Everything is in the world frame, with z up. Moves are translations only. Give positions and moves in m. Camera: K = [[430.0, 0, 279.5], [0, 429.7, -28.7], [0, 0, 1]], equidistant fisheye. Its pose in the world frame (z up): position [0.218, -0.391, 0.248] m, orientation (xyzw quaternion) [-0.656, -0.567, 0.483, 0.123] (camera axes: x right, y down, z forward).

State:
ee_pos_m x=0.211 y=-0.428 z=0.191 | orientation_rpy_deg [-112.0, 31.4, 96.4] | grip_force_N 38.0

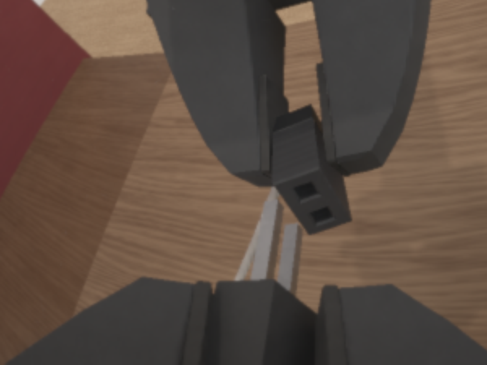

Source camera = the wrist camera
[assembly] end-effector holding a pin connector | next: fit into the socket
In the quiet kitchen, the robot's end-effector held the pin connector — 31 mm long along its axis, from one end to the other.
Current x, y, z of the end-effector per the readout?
x=0.211 y=-0.428 z=0.191

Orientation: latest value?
[-112.0, 31.4, 96.4]
